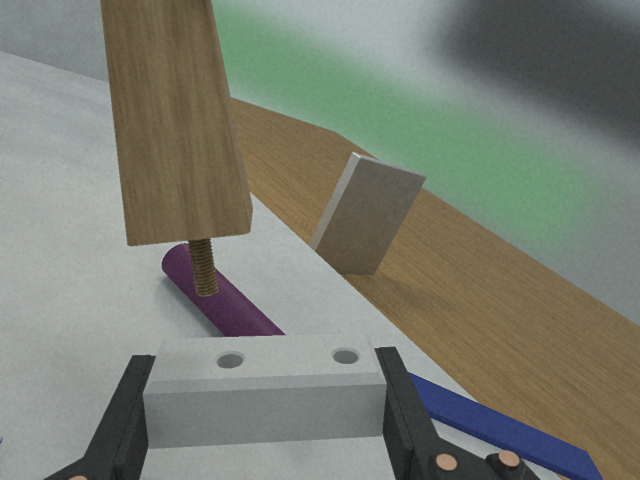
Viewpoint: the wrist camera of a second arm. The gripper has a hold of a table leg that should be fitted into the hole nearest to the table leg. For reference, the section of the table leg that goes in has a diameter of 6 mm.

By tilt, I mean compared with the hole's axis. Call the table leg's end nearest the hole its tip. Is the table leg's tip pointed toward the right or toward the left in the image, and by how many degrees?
Toward the right, 6°
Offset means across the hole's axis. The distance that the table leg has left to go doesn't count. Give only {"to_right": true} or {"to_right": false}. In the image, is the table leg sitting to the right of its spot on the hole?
{"to_right": false}
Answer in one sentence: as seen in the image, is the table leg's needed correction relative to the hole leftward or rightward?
Its needed correction is rightward.
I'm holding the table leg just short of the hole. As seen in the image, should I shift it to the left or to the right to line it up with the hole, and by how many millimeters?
To the right, 5.2 mm
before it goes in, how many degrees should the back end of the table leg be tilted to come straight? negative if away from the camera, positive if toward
+5°
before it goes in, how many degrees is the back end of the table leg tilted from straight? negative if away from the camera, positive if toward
-5°
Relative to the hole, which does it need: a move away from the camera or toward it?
away
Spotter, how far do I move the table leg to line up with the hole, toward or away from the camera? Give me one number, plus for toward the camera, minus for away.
-1.7 mm
